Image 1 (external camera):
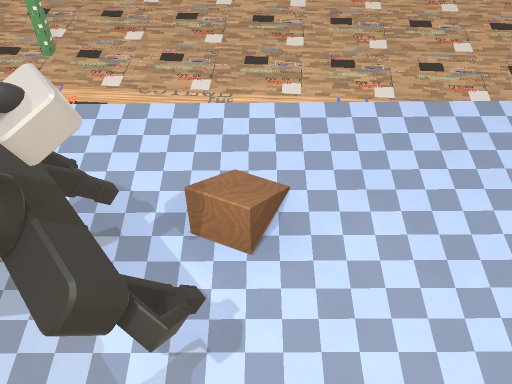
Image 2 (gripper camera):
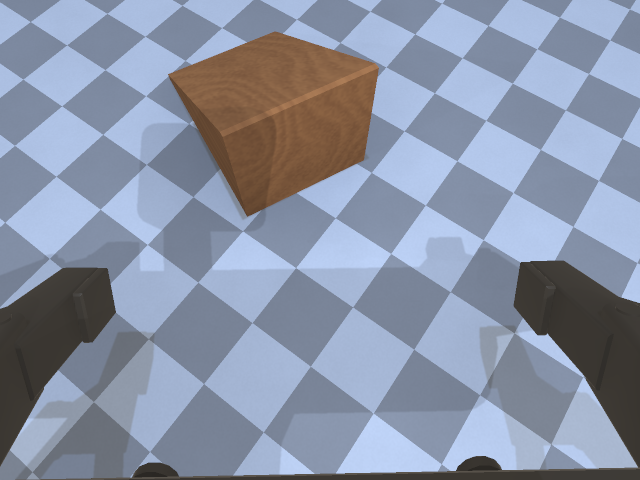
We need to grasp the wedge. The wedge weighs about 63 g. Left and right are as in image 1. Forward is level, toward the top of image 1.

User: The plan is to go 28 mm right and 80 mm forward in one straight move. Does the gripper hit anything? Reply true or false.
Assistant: true
